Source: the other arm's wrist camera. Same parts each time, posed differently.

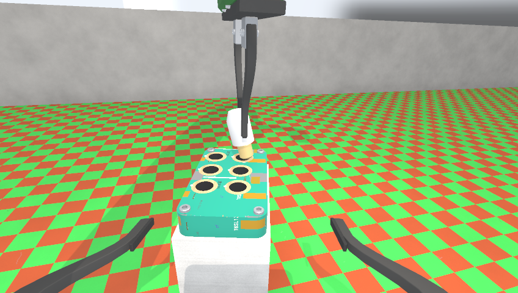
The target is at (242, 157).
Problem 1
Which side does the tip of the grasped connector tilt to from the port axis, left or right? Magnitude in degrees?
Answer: Right, 13°
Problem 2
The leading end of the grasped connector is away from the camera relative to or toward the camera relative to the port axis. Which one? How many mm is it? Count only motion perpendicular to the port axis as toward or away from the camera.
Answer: Toward, 7 mm
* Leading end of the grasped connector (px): (247, 157)

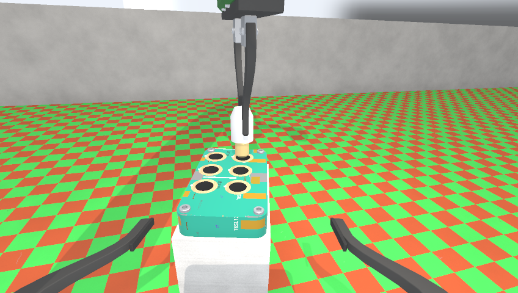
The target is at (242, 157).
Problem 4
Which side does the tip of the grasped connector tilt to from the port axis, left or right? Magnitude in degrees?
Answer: 0°
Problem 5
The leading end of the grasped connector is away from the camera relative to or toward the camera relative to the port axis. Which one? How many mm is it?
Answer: Toward, 4 mm
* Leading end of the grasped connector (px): (242, 155)

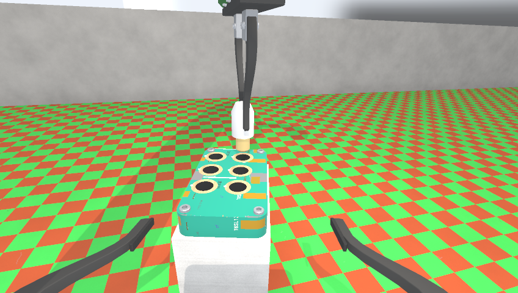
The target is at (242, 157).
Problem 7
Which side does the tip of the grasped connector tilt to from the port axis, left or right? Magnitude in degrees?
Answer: 0°
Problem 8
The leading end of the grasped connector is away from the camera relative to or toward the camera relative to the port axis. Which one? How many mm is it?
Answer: 0 mm
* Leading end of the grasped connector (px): (242, 150)

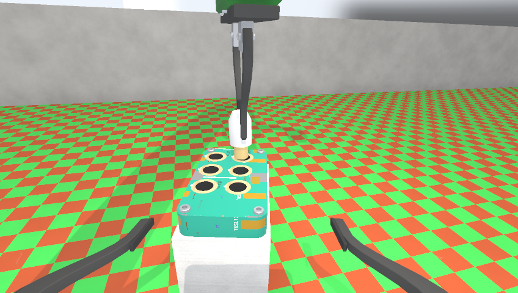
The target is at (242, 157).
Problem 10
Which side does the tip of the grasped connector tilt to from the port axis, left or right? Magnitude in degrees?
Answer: Right, 2°
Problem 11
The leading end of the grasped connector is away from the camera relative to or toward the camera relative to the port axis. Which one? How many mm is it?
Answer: Toward, 3 mm
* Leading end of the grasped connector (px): (241, 158)

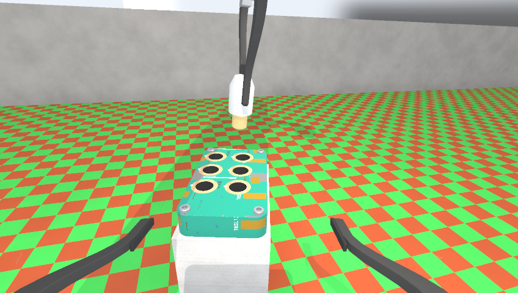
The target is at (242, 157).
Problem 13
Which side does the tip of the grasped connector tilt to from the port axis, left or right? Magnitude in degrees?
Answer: Left, 4°
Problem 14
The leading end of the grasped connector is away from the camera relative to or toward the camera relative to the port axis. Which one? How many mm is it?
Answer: Toward, 6 mm
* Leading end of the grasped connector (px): (239, 127)

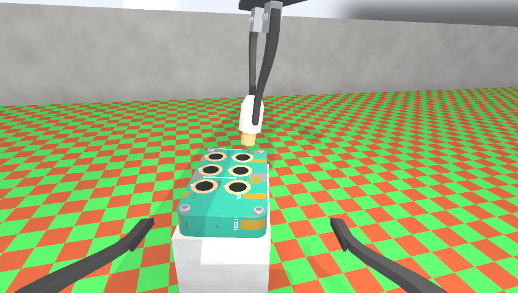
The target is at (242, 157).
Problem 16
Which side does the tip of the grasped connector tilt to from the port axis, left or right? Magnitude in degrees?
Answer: Left, 7°
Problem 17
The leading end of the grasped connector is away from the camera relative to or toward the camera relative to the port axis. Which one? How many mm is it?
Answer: Toward, 1 mm
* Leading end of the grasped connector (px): (247, 145)

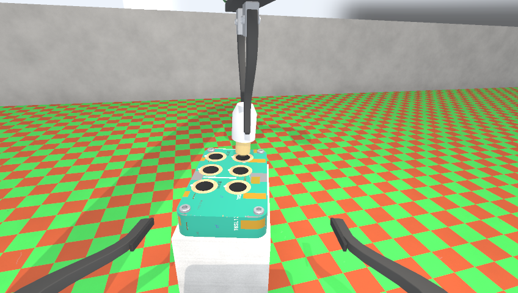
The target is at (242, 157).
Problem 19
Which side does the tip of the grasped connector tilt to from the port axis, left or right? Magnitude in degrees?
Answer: Left, 3°
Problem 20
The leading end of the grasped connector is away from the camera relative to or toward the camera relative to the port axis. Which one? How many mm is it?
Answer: Toward, 13 mm
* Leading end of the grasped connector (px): (242, 153)

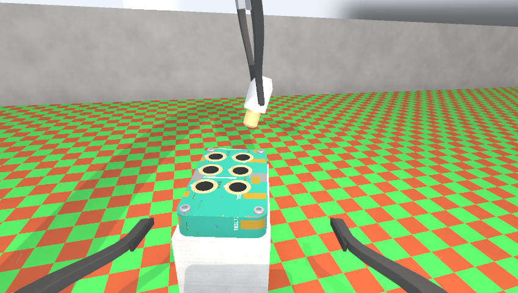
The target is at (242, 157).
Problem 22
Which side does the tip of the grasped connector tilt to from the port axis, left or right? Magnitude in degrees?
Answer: Left, 17°
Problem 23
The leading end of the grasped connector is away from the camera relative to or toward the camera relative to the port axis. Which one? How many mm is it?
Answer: 0 mm
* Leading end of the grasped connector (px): (249, 126)
